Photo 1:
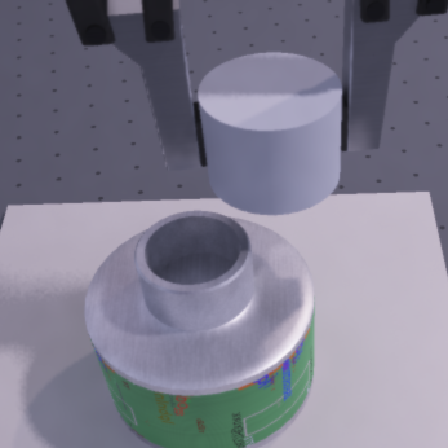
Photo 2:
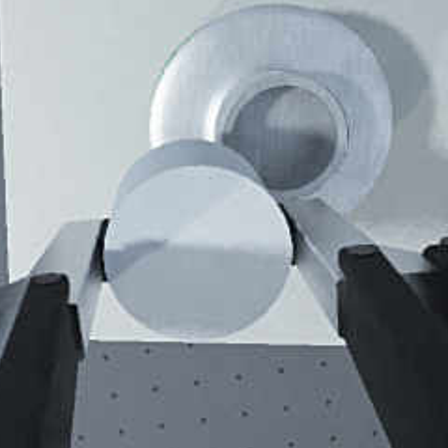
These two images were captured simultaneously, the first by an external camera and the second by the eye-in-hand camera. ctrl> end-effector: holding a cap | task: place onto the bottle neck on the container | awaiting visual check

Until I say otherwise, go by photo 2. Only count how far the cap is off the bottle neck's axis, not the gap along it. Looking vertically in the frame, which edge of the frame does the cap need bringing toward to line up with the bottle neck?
The top edge
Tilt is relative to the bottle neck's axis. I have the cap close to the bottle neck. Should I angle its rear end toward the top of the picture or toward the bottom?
Top
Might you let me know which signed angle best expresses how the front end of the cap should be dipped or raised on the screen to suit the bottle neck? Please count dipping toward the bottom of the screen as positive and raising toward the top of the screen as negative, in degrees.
+3°
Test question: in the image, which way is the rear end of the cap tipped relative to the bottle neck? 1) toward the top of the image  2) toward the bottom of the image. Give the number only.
2
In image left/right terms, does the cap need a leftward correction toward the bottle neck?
No
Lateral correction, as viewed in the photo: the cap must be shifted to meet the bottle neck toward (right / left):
Right
